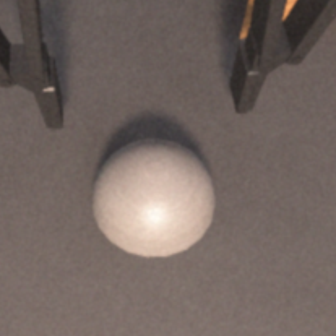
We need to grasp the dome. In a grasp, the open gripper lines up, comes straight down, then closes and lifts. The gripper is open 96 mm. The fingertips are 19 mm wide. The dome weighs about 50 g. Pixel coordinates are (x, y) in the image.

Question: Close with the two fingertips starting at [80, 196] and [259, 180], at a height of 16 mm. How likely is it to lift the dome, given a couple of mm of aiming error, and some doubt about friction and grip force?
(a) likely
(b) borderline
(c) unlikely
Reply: b
